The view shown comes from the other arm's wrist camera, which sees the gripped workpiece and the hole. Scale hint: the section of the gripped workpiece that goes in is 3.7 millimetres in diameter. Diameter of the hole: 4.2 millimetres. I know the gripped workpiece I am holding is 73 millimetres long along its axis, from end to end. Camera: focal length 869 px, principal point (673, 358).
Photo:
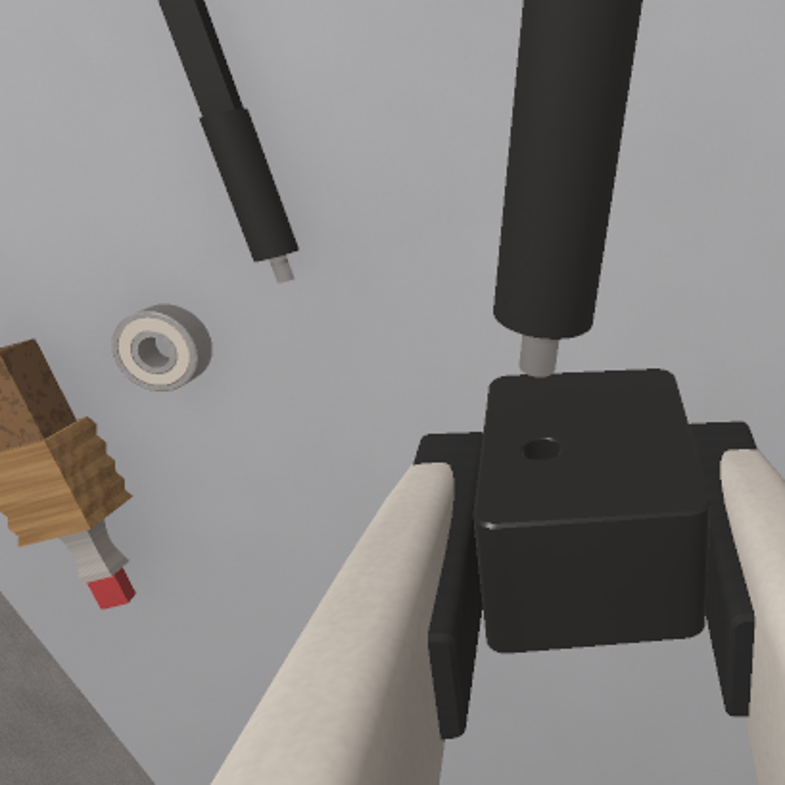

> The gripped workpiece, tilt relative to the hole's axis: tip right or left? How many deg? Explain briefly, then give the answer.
Tip at (537, 368)
30 mm back along its center line: (574, 68)
If it were straight, that would be at (518, 61)
The difference has a component of 55.5 px right
At about 11.58 px/mm, that's 55.5 / 11.58 = 4.8 mm
Its back end leans asin(4.8 / 30) = 9° that way, so its tip points left
=> 9° left
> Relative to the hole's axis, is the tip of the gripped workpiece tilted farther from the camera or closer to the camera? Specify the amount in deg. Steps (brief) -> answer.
If it were straight, the gripped workpiece would be seen about 63° from end-on
It's seen about 61° from end-on
Its back end leans 63 - 61 = 2° closer to the camera, so its tip points farther from the camera
=> 2° farther
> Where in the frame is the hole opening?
(541, 448)
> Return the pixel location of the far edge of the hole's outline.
(541, 438)
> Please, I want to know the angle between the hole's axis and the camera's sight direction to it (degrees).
58
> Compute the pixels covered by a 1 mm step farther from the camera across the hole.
5.0
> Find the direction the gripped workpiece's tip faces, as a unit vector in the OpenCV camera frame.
[-0.18, 0.88, 0.45]
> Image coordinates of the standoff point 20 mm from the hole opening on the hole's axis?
(531, 273)
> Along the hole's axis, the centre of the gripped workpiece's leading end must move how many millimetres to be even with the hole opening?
9.6 mm
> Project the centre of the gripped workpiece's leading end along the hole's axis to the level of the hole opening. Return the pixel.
(541, 448)
